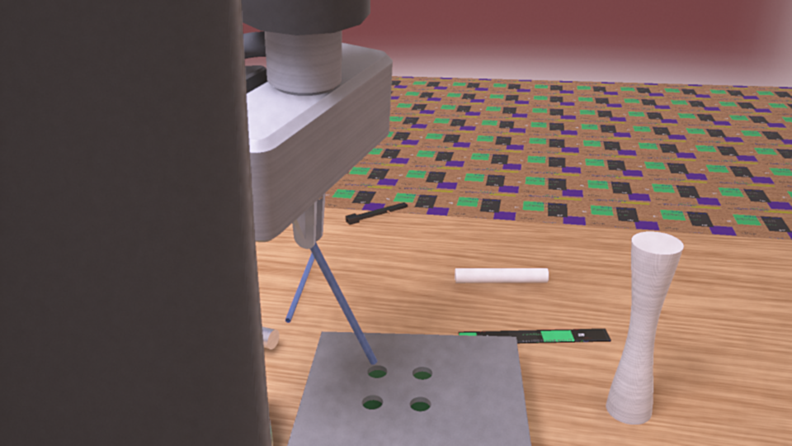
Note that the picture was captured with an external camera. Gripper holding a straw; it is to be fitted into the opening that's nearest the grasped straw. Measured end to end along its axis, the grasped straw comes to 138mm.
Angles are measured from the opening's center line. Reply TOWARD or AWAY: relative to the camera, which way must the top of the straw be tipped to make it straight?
AWAY

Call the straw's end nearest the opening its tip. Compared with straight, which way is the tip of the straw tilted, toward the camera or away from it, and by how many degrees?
Away from the camera, 10.4°

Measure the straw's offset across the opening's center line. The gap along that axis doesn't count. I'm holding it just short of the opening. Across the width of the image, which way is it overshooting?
To the left.

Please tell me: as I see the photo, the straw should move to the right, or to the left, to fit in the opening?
To the right

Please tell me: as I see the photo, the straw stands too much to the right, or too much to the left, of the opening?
Too much to the left

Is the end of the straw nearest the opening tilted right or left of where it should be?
right
